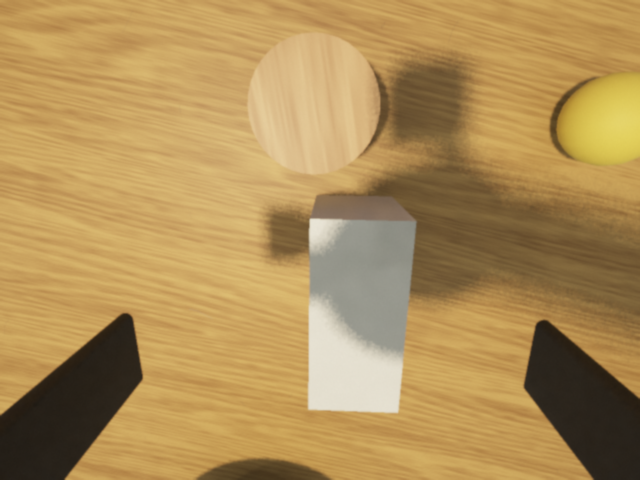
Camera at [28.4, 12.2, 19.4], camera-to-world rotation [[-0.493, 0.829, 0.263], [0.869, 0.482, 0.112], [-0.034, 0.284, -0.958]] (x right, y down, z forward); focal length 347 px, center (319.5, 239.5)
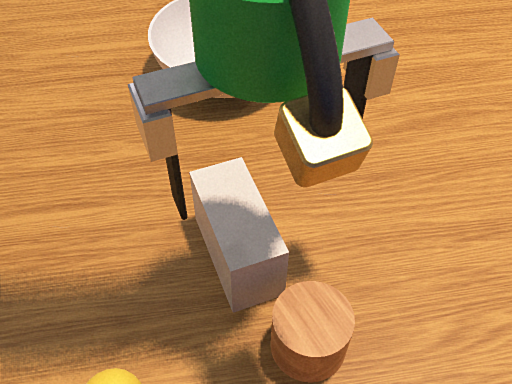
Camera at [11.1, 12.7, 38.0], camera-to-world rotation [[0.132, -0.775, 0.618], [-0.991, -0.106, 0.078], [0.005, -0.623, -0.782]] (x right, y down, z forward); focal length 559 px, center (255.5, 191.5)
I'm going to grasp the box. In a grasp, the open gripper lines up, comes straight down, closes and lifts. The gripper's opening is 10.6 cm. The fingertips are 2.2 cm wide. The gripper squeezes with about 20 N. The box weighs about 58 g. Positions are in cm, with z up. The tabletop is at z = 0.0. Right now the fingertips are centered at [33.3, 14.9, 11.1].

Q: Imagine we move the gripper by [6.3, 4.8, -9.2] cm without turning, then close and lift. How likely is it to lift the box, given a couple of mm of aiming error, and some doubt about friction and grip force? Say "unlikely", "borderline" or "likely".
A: unlikely

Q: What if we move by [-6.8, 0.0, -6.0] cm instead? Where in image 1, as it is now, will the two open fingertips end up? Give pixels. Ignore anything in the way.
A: [282, 129] and [558, 129]

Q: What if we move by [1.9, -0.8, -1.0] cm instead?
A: [112, 362] and [449, 369]
